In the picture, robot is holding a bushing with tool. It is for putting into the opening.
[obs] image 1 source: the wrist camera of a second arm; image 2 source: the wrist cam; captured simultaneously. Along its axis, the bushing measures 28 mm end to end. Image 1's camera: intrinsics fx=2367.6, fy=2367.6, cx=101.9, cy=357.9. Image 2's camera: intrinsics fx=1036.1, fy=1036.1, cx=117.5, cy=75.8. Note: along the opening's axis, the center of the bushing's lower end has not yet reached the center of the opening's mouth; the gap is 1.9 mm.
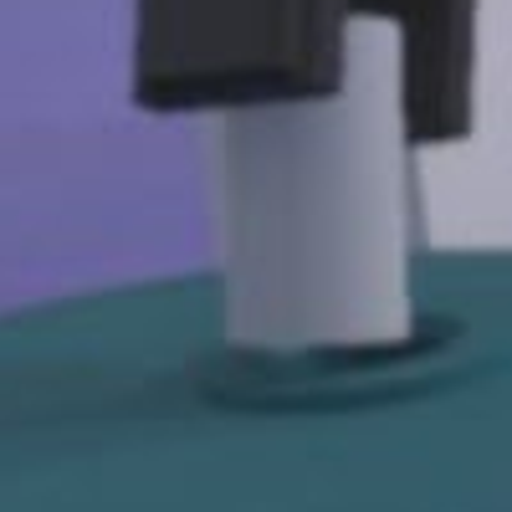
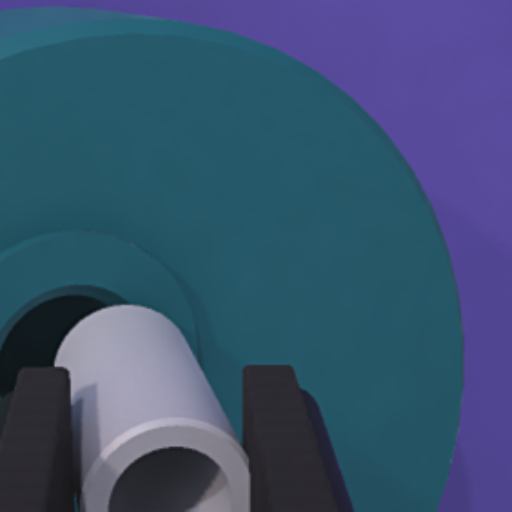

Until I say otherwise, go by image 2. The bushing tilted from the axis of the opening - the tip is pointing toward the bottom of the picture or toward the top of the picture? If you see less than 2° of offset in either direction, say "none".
none
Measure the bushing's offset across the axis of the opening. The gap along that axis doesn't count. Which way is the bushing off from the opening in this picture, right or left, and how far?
Right, 5.7 mm
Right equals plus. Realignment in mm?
-5.7 mm
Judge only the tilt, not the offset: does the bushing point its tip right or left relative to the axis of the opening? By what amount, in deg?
Right, 13°
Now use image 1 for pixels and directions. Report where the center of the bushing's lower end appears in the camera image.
[317, 338]
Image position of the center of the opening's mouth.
[358, 341]
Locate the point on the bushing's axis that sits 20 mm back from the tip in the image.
[310, 116]
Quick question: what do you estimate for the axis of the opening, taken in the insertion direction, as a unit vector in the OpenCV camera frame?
[0.16, 0.96, 0.24]
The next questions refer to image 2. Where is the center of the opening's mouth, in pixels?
[70, 370]
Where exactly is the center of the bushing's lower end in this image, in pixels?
[123, 372]
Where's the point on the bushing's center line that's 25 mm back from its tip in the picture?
[164, 487]
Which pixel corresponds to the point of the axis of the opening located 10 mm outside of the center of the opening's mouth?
[100, 405]
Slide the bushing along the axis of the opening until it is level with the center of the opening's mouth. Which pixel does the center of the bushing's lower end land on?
[117, 365]
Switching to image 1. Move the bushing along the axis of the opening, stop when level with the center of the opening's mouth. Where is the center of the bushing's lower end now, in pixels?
[320, 359]
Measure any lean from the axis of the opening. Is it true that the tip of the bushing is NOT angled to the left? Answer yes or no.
no
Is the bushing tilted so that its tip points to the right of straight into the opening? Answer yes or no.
no
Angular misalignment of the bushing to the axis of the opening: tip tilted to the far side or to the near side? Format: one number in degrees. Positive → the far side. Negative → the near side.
-11
